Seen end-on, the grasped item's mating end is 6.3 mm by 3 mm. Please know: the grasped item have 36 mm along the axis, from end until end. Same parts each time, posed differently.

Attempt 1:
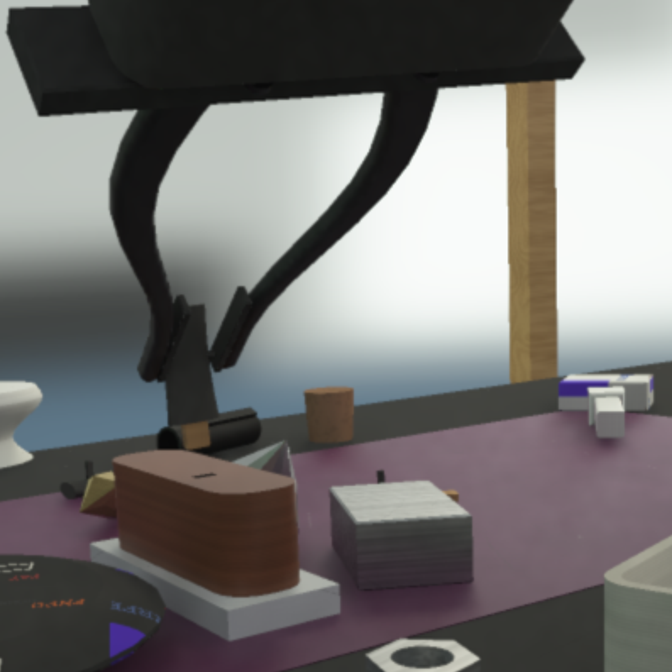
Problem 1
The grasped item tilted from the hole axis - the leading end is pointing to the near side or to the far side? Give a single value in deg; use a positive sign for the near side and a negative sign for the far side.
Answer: -1
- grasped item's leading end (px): [197, 447]
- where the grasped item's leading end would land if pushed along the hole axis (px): [199, 476]

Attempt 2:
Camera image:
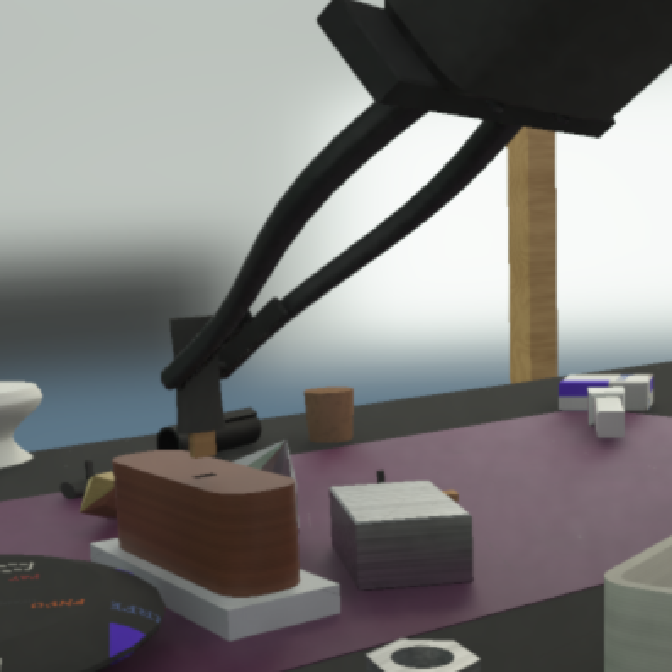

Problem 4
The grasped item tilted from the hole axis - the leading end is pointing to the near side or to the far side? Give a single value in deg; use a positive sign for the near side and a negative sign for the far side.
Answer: 0
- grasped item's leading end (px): [202, 456]
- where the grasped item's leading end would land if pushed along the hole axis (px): [204, 475]

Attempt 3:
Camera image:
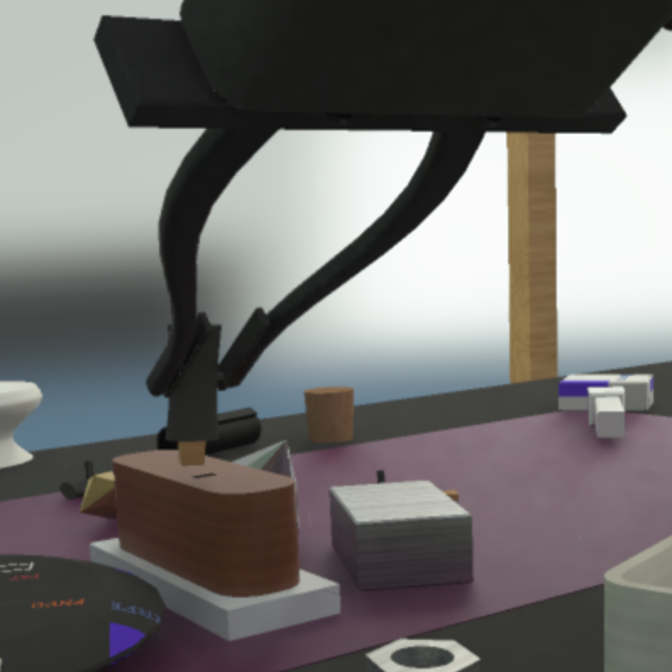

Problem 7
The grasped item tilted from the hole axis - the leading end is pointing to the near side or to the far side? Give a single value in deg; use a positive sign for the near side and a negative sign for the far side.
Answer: -3
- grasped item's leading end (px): [191, 464]
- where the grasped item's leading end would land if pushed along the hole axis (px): [192, 477]

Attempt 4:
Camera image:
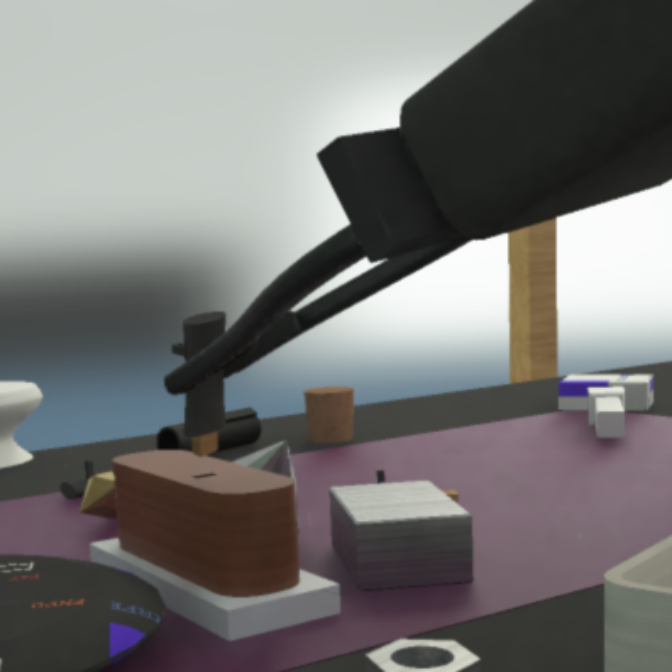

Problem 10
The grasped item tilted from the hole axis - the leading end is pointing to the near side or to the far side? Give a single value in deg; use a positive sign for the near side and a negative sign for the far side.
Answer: -14
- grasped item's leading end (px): [204, 452]
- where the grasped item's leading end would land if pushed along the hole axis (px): [206, 476]
